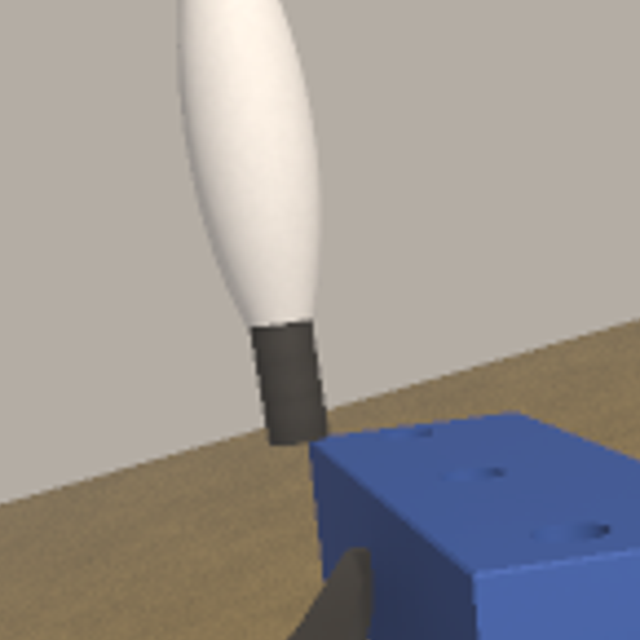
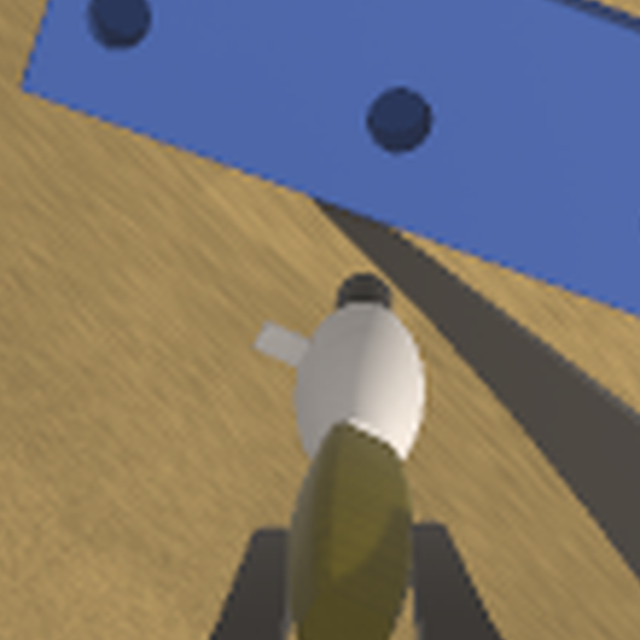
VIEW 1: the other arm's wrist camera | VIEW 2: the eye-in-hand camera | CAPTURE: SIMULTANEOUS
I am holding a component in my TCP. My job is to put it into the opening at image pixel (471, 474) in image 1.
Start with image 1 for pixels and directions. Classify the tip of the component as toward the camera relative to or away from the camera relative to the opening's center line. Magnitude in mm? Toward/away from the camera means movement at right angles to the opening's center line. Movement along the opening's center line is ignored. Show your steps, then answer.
Tip at (299, 440), opening at (471, 474)
Gap along the axis ≈ 5.3 mm
Pushed straight in, it lands at (306, 502)
Its miss has a component of 11.7 px toward the camera
Scale that way ≈ 2.13 px/mm
Offset = 11.7 / 2.13 = 5.5 mm
Answer: toward, 5.5 mm

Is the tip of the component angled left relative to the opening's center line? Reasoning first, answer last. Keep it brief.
Tip at (299, 440)
30 mm back along its center line: (239, 69)
If it were straight, that would be at (257, 66)
The difference has a component of 19.0 px left
At about 12.61 px/mm, that's 19.0 / 12.61 = 1.5 mm
Its rear end leans asin(1.5 / 30) = 3° that way, so its tip points right
Answer: no
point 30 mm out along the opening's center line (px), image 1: (441, 121)
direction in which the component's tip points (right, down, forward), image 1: [0.15, 0.96, 0.22]
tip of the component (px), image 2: (364, 299)
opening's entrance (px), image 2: (399, 120)
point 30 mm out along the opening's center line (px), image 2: (414, 194)
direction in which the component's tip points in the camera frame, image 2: [0.13, -0.42, 0.90]
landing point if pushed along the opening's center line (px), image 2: (363, 284)
